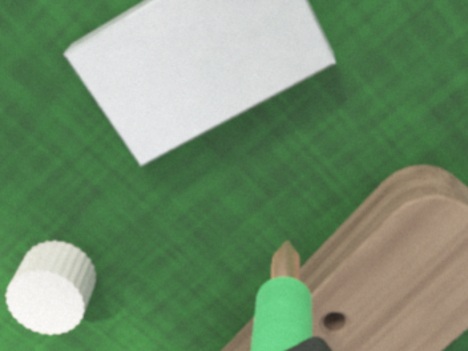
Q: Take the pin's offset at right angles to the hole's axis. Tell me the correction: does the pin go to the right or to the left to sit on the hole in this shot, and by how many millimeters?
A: To the right, 9.3 millimeters
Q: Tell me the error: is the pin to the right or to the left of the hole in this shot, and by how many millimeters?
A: To the left, 9.3 millimeters
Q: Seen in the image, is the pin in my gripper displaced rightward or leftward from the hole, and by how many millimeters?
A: Leftward, 9.3 mm
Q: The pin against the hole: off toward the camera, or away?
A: toward the camera
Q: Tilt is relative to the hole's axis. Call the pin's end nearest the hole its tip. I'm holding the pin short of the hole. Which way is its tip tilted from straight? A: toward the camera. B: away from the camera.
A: B
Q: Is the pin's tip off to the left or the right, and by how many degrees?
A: The right, 2°
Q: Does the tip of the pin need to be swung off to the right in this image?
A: No.
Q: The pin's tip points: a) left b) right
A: b
